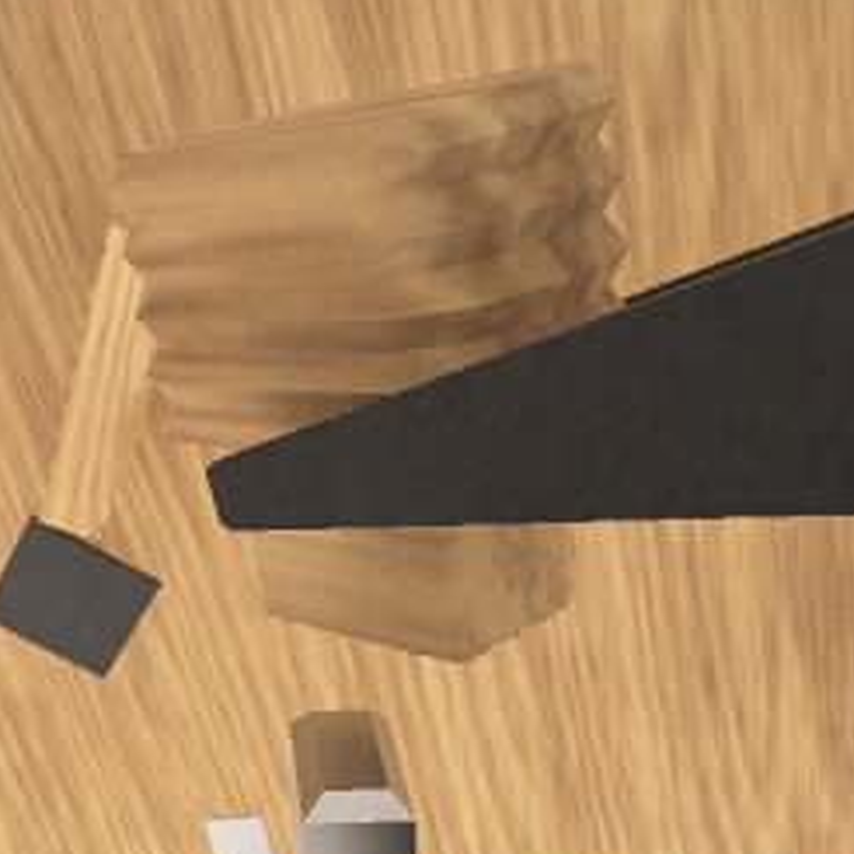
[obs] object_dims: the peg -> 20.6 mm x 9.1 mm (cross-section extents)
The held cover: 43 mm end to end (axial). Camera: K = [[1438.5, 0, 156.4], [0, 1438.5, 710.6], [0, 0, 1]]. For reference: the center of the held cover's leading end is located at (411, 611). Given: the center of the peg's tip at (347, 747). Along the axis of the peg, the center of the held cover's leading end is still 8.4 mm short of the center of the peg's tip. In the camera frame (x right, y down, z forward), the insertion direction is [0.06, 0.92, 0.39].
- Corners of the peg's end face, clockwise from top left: (311, 711), (368, 708), (389, 788), (324, 791)
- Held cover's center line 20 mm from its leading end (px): (378, 396)
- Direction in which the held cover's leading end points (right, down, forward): [0.21, 0.89, 0.40]
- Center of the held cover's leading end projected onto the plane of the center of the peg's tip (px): (410, 695)
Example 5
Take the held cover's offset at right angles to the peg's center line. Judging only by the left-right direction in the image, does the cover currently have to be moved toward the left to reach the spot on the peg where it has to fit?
Yes
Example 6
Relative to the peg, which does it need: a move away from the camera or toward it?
toward
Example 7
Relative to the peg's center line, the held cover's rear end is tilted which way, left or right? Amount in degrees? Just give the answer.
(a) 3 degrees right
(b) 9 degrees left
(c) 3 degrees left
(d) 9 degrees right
b
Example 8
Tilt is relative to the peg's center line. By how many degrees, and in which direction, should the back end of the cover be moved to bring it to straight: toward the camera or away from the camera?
2°, away from the camera
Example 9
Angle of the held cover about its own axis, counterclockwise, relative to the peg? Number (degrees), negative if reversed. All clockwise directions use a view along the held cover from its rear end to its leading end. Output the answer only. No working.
+39
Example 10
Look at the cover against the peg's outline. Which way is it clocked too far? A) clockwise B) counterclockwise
B
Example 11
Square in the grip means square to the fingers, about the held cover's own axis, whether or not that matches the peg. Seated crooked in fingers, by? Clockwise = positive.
+18°
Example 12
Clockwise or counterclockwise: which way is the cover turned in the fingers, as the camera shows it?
clockwise
